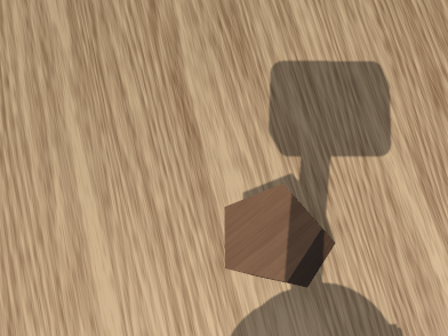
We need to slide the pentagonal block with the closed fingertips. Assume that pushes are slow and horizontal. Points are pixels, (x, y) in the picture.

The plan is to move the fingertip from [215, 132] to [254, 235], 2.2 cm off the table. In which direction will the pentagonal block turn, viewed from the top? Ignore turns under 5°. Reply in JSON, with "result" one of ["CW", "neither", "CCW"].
{"result": "CCW"}

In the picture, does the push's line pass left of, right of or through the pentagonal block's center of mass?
Left of it

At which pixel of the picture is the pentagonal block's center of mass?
[281, 240]

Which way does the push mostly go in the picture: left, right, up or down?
down
